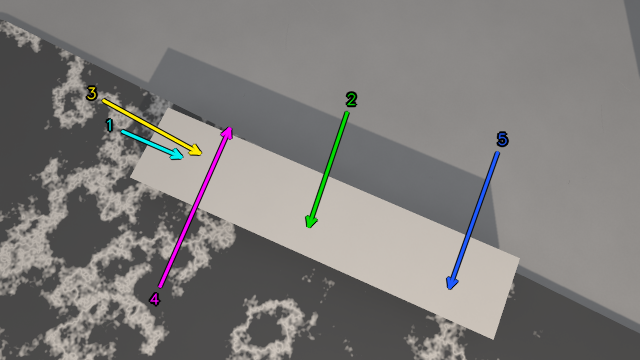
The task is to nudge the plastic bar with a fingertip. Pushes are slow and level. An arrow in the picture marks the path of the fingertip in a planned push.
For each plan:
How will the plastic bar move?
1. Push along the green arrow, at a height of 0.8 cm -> It slides, and turns counterclockwise by about 10° (seen from above).
